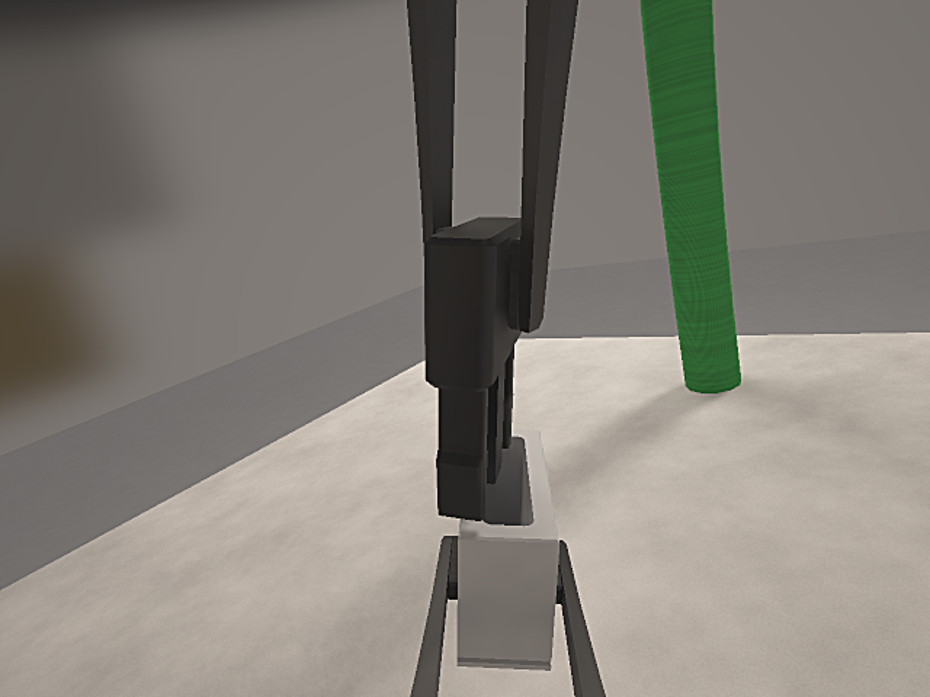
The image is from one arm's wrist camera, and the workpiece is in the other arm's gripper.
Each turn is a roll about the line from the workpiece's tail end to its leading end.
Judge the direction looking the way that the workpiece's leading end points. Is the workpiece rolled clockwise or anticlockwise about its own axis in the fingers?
anticlockwise
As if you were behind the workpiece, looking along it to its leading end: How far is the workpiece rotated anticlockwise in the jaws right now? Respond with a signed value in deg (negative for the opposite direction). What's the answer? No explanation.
24
